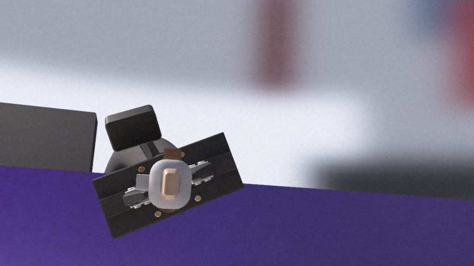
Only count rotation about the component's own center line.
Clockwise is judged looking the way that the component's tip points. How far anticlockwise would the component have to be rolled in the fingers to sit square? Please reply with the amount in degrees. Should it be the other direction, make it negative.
-25

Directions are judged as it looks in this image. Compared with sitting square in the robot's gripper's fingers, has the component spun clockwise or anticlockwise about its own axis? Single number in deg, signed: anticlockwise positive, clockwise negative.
-25

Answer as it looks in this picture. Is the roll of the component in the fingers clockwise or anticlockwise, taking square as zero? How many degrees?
Clockwise, 25°

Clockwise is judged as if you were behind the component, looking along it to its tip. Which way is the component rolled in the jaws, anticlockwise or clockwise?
Anticlockwise
